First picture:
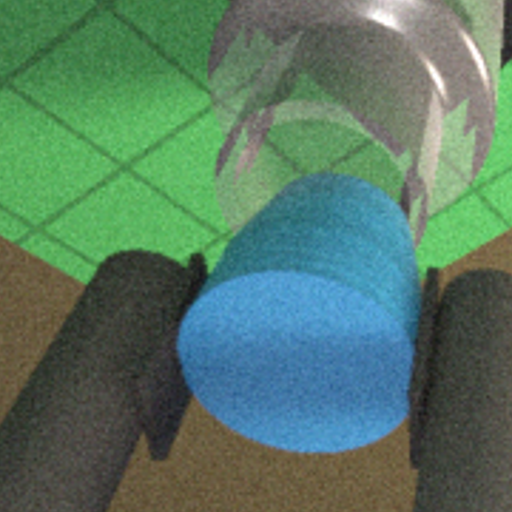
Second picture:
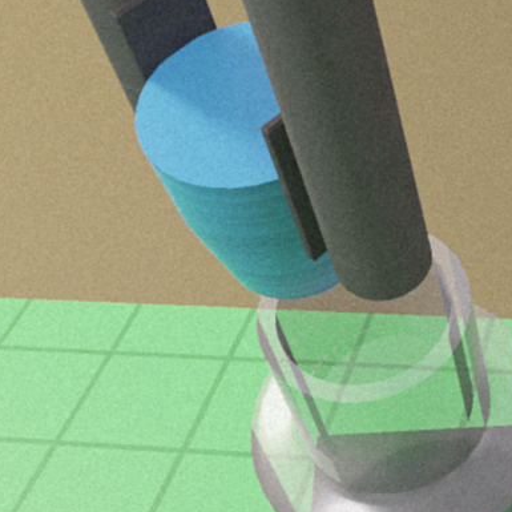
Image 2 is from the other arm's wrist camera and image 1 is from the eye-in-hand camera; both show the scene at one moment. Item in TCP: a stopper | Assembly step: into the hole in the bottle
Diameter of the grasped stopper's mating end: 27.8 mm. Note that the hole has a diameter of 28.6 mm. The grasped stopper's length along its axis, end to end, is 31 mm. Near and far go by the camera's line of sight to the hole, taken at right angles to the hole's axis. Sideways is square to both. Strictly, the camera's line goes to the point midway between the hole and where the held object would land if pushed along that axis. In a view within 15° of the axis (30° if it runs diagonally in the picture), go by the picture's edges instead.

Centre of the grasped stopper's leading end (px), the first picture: (339, 237)
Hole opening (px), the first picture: (323, 199)
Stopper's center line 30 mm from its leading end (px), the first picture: (302, 364)
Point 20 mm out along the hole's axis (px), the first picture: (300, 267)
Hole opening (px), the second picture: (363, 307)
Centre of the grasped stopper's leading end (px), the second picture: (298, 239)
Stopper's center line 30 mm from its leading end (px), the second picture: (248, 105)
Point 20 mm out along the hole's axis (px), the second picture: (339, 233)
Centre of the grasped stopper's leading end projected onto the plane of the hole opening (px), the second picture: (322, 303)
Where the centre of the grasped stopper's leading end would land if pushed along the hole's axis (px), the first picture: (356, 181)
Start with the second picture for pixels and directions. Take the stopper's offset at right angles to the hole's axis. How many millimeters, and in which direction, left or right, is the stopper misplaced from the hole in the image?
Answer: 6.0 mm, left
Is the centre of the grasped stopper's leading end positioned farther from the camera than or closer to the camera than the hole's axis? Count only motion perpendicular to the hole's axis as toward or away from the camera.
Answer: Farther
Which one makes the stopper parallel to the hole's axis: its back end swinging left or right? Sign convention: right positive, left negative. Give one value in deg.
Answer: 0.0
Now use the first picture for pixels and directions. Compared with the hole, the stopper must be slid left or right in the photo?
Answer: Left
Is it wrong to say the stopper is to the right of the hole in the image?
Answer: No
